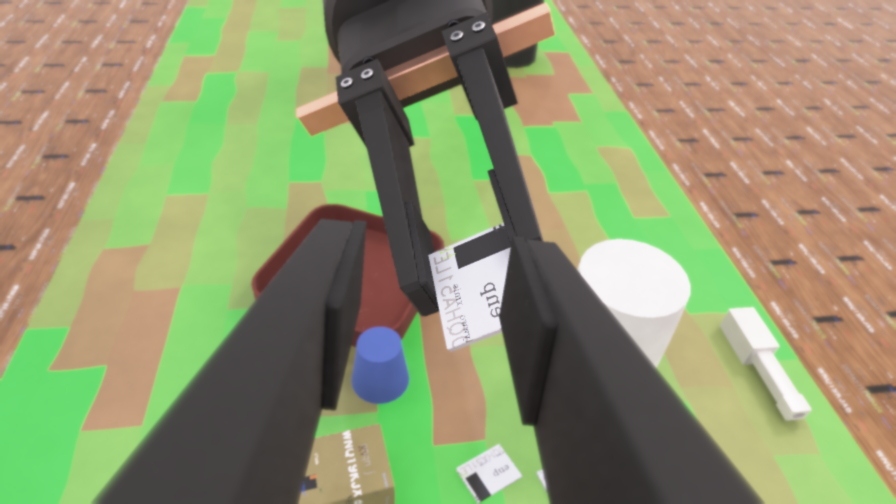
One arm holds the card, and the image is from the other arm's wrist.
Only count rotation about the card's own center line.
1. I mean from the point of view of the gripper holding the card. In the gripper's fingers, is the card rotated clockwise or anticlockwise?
clockwise

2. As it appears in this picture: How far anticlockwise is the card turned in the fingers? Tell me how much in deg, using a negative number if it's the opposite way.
+5

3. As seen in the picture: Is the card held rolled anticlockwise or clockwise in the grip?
anticlockwise

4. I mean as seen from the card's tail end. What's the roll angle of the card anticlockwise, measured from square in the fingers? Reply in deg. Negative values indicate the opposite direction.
-5
